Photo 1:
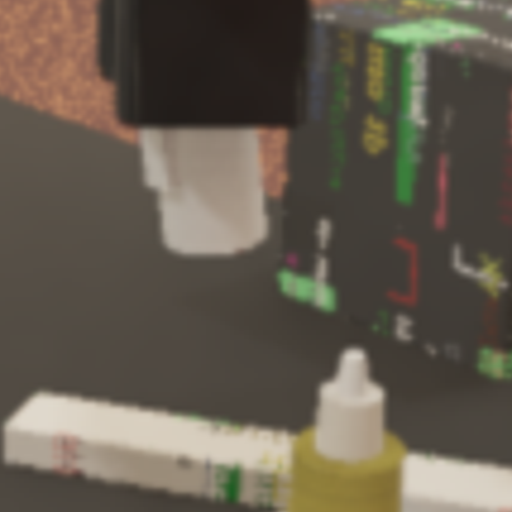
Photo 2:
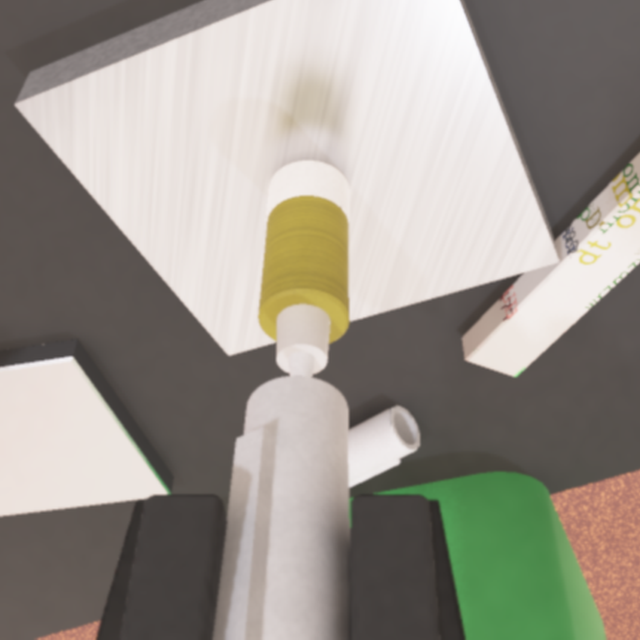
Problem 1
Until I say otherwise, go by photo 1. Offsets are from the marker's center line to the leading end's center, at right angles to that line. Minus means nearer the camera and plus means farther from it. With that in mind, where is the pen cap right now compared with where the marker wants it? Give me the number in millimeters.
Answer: -3.2 mm
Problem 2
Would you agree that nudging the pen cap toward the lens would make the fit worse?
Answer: Yes
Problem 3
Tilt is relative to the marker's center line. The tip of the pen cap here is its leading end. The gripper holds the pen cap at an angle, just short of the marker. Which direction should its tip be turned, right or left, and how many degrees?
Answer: Left, 6.8 degrees
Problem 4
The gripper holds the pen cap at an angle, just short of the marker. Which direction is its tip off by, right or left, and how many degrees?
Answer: Right, 6.8 degrees
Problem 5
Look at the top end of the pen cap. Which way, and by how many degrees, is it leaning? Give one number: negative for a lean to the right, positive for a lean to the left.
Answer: +6.8°
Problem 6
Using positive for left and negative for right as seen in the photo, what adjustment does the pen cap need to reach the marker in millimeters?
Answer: -19.4 mm
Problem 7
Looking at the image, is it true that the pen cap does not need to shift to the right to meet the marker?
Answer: No
